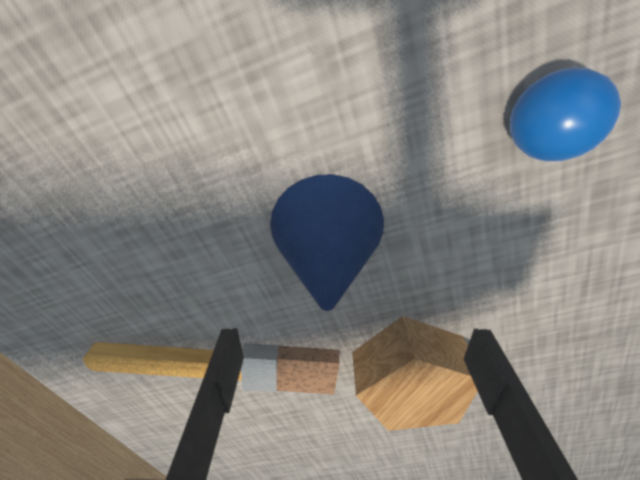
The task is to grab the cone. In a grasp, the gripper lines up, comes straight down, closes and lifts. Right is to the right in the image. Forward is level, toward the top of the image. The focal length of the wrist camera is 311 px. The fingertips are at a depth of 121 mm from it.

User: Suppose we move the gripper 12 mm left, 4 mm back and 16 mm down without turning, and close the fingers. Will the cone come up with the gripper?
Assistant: No.
